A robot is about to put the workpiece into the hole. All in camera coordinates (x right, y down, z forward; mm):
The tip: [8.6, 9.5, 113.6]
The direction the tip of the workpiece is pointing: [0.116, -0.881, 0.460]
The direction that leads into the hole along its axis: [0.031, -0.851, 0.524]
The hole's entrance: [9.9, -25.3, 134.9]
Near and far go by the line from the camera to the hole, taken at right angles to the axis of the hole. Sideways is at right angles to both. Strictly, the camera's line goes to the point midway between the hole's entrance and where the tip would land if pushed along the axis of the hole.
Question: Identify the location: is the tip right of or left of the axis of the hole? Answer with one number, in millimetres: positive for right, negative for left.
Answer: 0.0

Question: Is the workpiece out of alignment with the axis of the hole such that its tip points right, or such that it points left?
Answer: Right

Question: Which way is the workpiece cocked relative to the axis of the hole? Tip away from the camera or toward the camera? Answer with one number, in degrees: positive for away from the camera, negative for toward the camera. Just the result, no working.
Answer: -4
